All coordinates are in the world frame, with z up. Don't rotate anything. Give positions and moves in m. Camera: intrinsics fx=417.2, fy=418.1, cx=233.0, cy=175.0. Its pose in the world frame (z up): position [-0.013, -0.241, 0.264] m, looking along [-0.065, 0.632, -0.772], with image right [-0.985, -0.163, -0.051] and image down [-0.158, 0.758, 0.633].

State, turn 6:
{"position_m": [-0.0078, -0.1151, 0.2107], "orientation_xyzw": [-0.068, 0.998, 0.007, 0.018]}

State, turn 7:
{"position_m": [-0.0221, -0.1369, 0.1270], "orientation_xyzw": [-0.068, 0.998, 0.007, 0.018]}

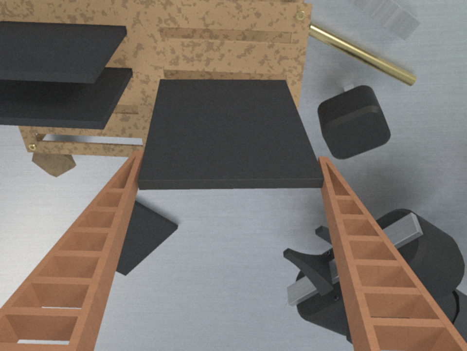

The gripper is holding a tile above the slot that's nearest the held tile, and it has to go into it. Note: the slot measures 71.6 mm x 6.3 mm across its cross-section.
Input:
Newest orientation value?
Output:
[-0.068, 0.998, 0.007, 0.018]

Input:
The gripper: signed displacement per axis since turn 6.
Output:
[-0.0143, -0.0218, -0.0837]

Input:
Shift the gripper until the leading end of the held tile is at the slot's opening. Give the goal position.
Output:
[-0.0224, -0.1352, 0.1164]

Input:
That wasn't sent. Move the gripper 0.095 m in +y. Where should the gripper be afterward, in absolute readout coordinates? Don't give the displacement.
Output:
[-0.0221, -0.0419, 0.1270]
